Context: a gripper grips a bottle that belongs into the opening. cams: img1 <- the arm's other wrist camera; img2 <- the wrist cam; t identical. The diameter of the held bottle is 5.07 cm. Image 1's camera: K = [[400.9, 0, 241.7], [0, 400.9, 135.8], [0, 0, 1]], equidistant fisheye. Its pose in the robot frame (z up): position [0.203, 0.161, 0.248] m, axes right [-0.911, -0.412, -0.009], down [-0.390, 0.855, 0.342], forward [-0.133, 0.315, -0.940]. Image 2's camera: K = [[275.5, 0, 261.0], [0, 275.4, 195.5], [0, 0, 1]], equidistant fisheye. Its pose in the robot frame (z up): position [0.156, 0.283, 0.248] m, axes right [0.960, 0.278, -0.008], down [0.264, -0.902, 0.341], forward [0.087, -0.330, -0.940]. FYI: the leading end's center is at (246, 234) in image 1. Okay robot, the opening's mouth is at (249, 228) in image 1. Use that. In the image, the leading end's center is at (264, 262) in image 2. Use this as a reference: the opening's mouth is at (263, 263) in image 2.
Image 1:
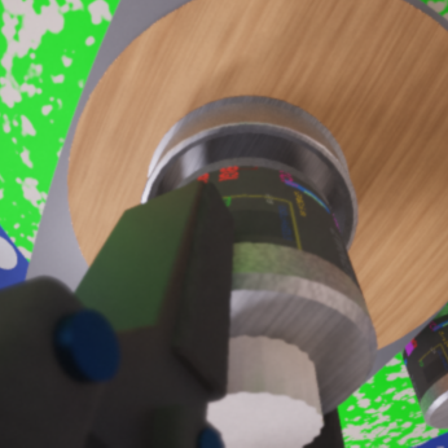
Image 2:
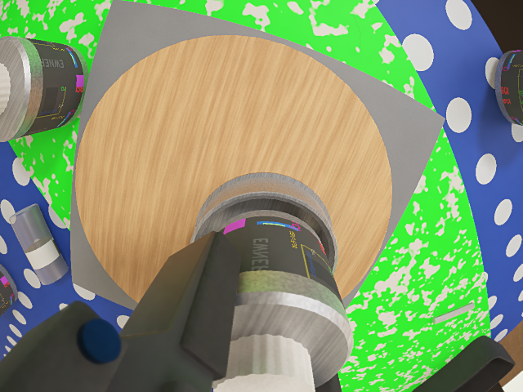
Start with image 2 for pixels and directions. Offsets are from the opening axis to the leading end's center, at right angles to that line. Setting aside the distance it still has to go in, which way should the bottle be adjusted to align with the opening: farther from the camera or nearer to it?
Farther
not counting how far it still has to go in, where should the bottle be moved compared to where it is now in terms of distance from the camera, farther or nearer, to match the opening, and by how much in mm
farther, 1.2 mm
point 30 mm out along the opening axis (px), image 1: (249, 298)
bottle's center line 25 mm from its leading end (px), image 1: (247, 291)
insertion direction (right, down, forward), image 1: [0.01, -0.34, 0.94]
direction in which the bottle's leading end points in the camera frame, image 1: [0.01, -0.34, 0.94]
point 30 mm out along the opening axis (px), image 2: (263, 312)
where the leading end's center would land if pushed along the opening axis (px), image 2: (264, 261)
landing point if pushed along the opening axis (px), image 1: (246, 232)
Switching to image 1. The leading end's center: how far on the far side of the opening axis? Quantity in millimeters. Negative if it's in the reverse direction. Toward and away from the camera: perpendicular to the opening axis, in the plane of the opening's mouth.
1.2
